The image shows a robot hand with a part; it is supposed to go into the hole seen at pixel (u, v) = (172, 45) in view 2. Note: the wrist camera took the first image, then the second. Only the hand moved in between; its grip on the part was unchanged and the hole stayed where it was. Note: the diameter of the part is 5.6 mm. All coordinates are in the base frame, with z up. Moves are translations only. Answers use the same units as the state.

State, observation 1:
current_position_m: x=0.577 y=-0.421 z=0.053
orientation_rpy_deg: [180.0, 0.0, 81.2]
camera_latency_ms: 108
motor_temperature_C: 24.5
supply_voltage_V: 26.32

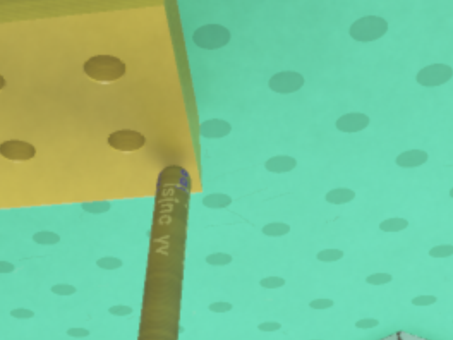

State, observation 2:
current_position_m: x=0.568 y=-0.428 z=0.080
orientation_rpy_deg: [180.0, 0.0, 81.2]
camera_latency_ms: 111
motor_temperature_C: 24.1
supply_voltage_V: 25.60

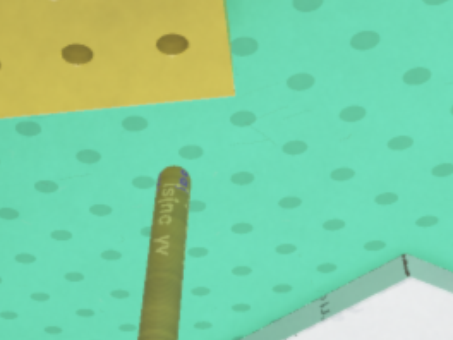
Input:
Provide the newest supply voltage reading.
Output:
25.60 V
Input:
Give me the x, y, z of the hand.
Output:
x=0.568 y=-0.428 z=0.080
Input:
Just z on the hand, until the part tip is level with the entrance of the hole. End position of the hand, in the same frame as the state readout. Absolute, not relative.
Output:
x=0.568 y=-0.428 z=0.052
